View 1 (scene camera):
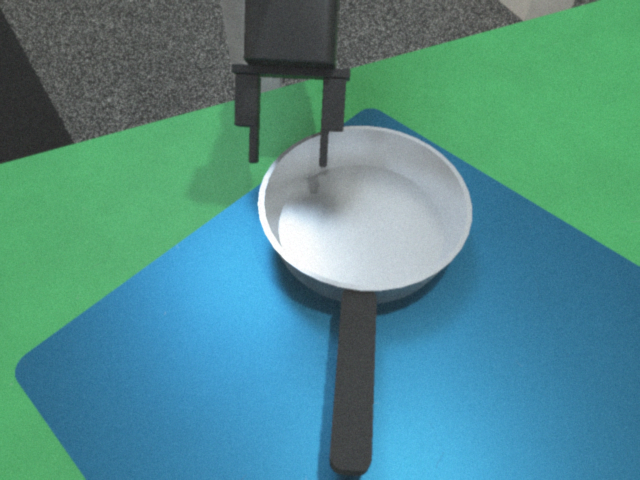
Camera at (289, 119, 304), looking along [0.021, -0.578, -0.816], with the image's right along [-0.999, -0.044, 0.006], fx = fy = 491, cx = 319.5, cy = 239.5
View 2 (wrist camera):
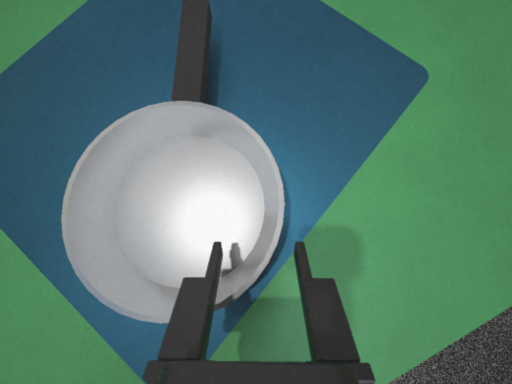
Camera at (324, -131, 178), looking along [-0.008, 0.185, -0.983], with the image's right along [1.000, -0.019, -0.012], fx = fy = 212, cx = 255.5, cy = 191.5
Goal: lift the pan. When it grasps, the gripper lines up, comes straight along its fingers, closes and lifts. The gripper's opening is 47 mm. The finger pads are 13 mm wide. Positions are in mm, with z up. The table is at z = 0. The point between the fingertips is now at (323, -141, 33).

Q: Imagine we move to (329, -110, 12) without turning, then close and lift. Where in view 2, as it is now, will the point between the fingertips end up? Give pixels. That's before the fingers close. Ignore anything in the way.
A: (264, 205)

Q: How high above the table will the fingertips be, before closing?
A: 12 mm

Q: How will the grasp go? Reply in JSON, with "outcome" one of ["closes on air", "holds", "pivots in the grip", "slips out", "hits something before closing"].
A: {"outcome": "pivots in the grip"}

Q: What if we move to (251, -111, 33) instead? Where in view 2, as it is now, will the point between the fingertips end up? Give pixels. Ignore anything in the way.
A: (153, 204)

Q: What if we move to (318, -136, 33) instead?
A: (249, 239)

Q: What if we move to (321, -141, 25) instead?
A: (255, 246)

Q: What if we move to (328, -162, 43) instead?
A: (266, 283)

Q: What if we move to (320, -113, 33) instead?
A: (253, 204)
